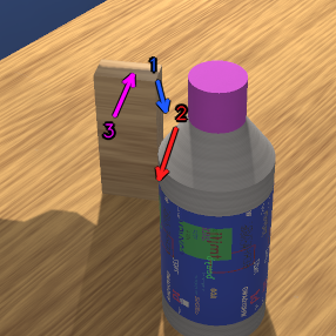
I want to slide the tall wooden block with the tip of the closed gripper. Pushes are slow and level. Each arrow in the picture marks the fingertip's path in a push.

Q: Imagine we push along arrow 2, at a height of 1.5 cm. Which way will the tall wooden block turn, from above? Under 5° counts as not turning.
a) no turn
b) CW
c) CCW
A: b

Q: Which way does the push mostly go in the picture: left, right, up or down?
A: down

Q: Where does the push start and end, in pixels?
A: From (175, 128) to (159, 178)
